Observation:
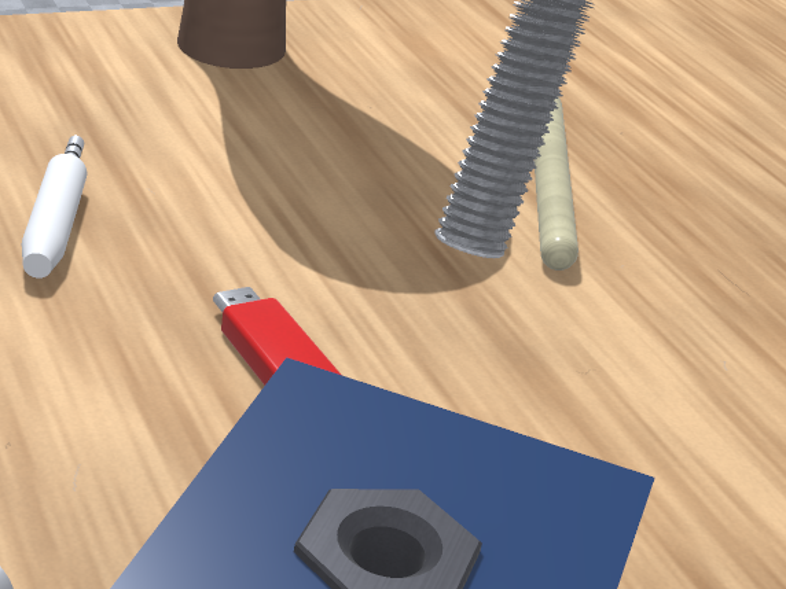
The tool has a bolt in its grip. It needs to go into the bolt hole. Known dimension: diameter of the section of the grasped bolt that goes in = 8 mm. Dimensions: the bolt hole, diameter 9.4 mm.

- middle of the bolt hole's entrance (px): [389, 541]
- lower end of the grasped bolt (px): [468, 245]
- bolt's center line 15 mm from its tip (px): [517, 108]
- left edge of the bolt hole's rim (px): [352, 532]
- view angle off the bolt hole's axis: 48.9°
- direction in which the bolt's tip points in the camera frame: [-0.26, 0.88, 0.40]

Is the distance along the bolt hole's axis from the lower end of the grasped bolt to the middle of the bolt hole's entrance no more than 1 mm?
no
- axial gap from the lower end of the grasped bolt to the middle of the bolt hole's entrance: 40 mm
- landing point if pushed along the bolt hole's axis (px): [406, 525]
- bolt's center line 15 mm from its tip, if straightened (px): [497, 116]

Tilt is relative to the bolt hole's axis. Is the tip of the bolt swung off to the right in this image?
No.

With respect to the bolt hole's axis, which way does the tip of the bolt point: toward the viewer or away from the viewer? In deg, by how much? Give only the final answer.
16.5° toward

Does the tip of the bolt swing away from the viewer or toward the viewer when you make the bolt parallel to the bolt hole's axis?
away

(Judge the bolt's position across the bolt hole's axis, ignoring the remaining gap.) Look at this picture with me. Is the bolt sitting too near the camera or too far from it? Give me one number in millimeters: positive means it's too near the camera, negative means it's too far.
-4 mm

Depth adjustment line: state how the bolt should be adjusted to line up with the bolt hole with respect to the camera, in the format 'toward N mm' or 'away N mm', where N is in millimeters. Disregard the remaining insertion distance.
toward 4 mm
